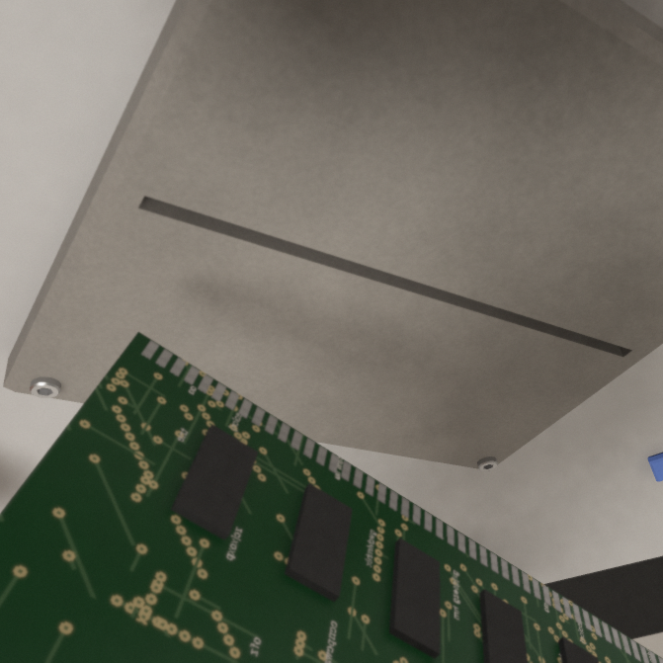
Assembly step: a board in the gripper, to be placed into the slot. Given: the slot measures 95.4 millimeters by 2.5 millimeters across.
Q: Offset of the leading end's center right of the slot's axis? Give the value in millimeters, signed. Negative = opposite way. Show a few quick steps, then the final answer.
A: Leading end at [429, 517], slot at [433, 293]
Gap along the axis ≈ 34.9 mm
Pushed straight in, it lands at [393, 322]
Its miss has a component of 45.3 px left
Scale that way ≈ 6.01 px/mm
Offset = 45.3 / 6.01 = 7.5 mm
Answer: -7.5

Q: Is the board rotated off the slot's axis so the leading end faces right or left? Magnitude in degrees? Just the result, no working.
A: right, 6 degrees

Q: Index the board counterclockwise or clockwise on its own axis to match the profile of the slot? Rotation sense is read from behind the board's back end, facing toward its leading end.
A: counterclockwise

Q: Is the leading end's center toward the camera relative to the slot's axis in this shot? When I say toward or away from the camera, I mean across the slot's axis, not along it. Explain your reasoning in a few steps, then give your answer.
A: Leading end at [429, 517], slot at [433, 293]
Gap along the axis ≈ 34.9 mm
Pushed straight in, it lands at [393, 322]
Its miss has a component of 20.9 px away from the camera
Scale that way ≈ 3.61 px/mm
Offset = 20.9 / 3.61 = 5.8 mm
Answer: no

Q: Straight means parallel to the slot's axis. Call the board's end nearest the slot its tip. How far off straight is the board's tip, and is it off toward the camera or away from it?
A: 28°, away from the camera
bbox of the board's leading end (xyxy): [149, 341, 658, 660]
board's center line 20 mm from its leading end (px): [427, 629]
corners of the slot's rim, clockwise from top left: [156, 199], [627, 348], [618, 355], [150, 211]
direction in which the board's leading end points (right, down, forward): [0.01, -0.43, 0.90]
